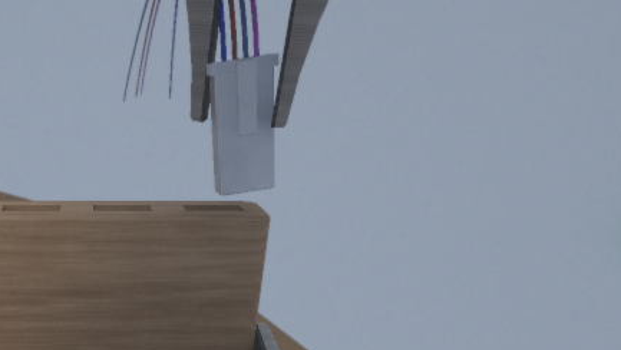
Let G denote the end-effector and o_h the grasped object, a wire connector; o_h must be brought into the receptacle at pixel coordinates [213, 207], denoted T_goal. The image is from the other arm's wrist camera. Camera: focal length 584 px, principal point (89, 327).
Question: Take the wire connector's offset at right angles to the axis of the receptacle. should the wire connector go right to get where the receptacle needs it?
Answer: no
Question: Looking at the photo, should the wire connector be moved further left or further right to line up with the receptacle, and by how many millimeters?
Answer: Further left, 6 mm
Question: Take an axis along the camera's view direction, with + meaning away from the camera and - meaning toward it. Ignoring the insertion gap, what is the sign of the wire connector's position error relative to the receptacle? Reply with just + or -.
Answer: +
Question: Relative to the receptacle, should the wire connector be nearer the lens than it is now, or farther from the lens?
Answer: Nearer
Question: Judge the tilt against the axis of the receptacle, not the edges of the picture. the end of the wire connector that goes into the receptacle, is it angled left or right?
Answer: right
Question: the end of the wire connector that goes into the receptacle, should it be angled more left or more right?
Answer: left
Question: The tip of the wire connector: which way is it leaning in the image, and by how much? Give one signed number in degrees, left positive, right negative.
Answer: -8°
